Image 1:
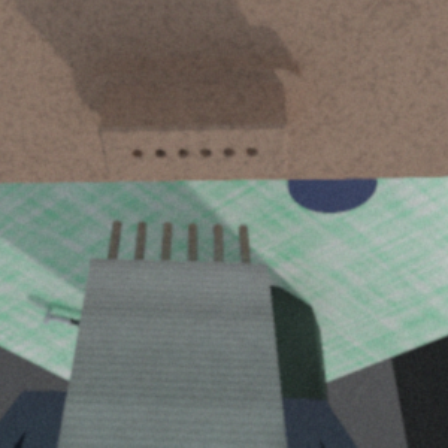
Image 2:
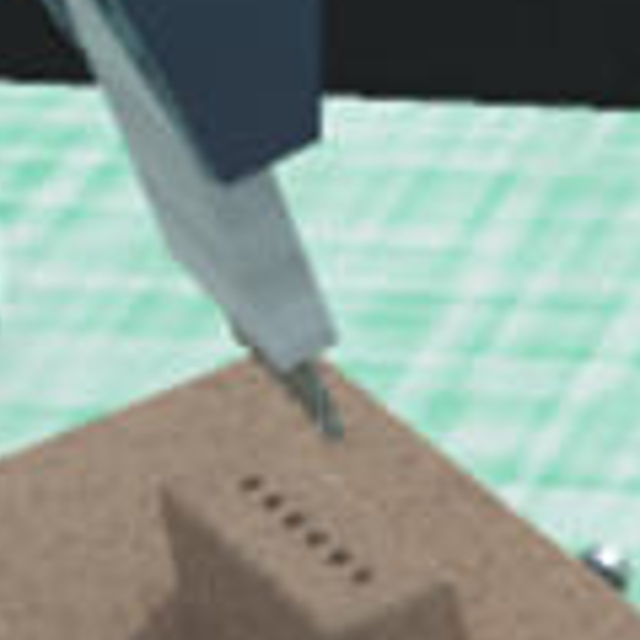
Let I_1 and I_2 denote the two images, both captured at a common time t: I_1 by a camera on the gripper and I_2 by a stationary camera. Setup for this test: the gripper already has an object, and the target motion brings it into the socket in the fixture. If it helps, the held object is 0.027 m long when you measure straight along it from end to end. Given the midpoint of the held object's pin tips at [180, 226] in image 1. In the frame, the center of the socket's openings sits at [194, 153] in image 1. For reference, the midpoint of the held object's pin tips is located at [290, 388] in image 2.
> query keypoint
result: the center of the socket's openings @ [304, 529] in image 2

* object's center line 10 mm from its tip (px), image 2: [230, 239]
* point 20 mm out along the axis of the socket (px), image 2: [242, 214]

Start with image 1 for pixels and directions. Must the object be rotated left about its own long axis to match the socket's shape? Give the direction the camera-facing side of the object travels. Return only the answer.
yes

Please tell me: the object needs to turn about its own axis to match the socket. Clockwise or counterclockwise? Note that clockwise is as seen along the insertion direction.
counterclockwise
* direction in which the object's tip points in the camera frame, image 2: [0.23, 0.83, 0.51]

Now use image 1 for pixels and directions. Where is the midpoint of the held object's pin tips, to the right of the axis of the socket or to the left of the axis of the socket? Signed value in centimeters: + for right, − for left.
-0.10
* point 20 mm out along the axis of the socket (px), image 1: [185, 323]
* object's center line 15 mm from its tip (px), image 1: [175, 358]

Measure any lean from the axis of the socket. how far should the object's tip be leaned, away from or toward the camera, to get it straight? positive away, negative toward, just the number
-9°

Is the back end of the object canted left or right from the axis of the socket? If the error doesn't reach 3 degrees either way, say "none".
none
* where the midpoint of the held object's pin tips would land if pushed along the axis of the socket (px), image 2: [318, 534]
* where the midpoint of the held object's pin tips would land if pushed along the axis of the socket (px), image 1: [184, 155]

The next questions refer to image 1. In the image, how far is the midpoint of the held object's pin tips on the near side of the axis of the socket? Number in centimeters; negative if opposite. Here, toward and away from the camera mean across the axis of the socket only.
-0.04
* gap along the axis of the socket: 0.94 cm
